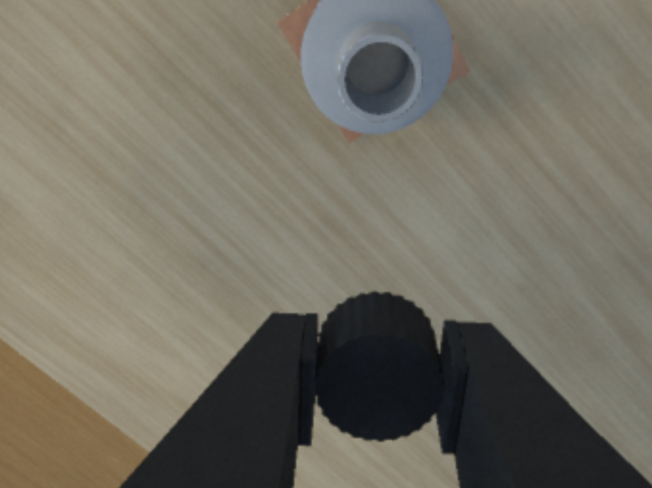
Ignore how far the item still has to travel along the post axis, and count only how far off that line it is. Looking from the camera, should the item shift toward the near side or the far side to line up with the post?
Near side
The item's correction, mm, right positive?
5 mm
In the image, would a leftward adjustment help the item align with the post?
No
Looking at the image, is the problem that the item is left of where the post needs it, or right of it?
It's left of it.
